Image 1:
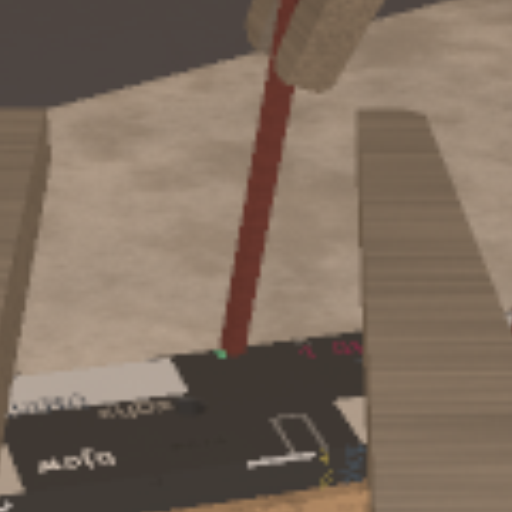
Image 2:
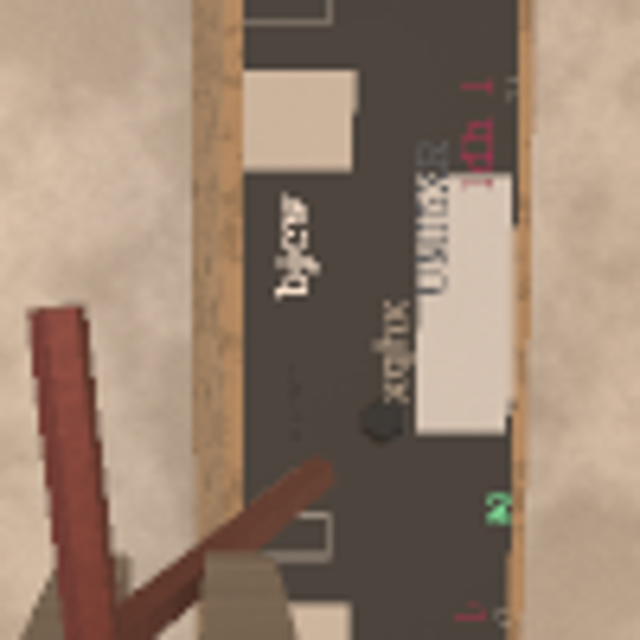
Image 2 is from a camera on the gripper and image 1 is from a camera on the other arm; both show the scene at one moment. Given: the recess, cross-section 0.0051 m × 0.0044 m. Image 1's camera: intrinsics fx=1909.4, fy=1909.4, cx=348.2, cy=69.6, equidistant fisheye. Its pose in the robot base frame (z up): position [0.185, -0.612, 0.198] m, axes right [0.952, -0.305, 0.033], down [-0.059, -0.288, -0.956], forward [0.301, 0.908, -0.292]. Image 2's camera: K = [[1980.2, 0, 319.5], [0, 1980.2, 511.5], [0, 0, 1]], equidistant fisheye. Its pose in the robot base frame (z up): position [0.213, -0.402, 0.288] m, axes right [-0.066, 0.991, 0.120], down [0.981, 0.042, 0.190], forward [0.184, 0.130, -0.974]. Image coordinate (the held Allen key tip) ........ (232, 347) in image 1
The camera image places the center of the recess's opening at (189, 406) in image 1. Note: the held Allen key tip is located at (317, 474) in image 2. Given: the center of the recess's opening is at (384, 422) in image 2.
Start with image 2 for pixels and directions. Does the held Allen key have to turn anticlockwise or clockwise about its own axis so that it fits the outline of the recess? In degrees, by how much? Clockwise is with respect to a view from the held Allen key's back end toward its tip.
Unclear from this view: somewhere between 23° clockwise and 17° anticlockwise. I'd look again from closer, or from another side.
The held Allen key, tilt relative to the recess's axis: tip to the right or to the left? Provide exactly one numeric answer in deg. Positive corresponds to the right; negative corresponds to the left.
14
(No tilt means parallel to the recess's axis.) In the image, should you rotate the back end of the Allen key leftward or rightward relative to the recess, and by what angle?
Rightward, 14°
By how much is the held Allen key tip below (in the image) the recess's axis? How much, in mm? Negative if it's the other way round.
3.5
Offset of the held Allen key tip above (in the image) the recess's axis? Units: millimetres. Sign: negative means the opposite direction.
-3.5
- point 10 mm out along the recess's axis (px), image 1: (191, 348)
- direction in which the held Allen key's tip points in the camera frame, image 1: [-0.17, 0.81, 0.57]
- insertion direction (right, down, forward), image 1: [-0.07, 0.92, 0.38]
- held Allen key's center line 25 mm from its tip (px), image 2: (258, 522)
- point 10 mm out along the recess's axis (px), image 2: (389, 435)
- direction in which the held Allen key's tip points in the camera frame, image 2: [0.22, -0.20, 0.95]
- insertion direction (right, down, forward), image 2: [-0.02, -0.19, 0.98]
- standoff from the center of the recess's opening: 14.2 mm
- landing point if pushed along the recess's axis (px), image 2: (315, 452)
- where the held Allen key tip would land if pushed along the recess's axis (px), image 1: (228, 431)
